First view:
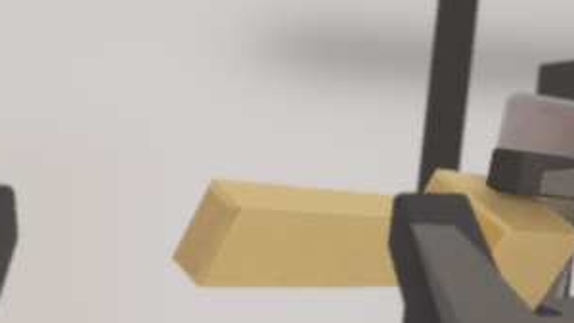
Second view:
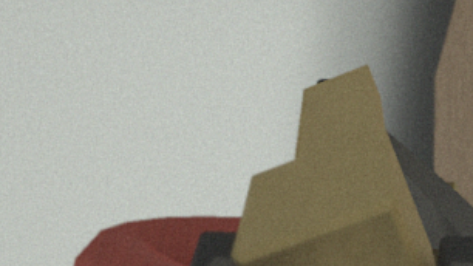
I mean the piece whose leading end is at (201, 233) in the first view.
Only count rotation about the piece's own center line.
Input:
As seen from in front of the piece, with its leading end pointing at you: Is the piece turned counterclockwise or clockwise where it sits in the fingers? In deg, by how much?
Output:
clockwise, 22 deg
